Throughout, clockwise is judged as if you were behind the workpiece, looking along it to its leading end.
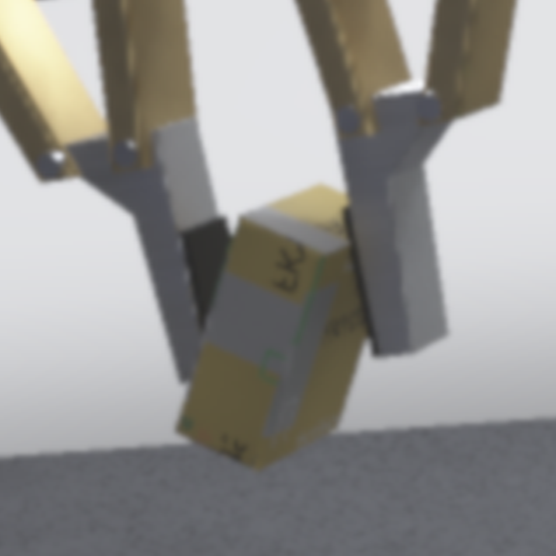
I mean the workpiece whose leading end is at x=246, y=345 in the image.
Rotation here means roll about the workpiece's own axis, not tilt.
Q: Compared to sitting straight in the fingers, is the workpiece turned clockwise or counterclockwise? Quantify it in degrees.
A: counterclockwise, 31°

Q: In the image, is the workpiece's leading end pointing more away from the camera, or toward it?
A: toward

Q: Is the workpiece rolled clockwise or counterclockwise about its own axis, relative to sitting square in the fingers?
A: counterclockwise
